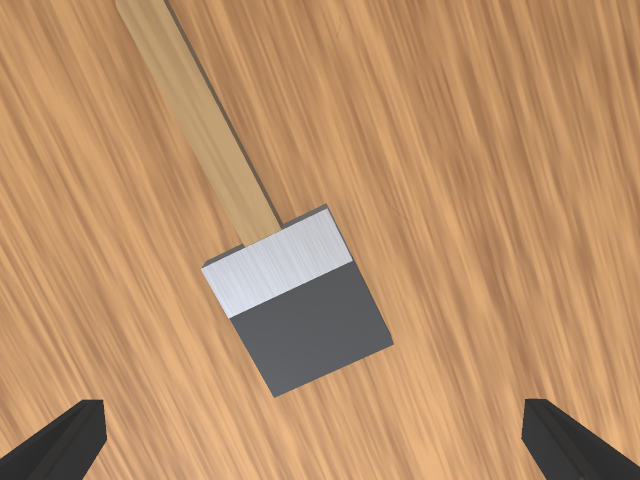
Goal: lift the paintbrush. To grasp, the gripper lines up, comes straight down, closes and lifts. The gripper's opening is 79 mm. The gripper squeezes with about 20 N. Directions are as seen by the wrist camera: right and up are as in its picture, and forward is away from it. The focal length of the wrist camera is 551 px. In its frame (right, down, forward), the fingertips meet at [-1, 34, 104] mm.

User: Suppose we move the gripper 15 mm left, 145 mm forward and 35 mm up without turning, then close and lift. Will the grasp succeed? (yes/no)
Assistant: yes
